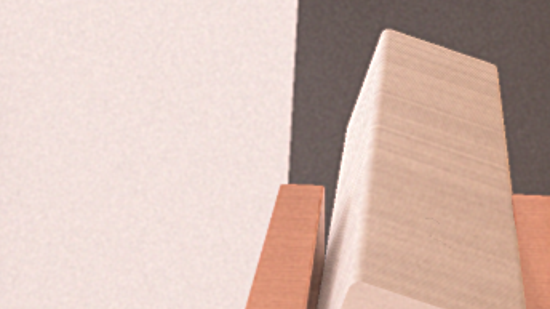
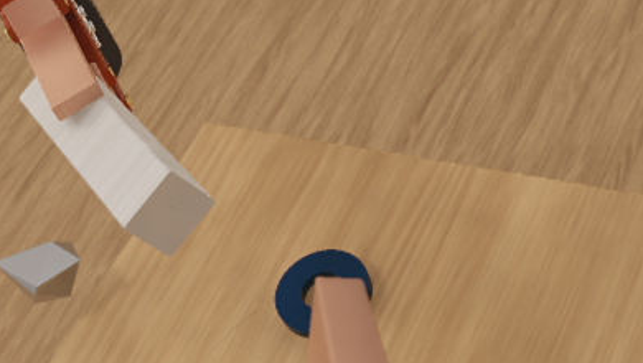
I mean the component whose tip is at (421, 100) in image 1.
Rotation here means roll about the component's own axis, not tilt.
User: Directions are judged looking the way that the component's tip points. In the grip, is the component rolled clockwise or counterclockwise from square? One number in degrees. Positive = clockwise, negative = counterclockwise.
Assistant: 17.4
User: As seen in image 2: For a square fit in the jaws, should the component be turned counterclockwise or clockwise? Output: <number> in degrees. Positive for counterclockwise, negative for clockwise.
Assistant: -17.4
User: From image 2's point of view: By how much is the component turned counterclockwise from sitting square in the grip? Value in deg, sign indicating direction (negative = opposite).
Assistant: 17.4
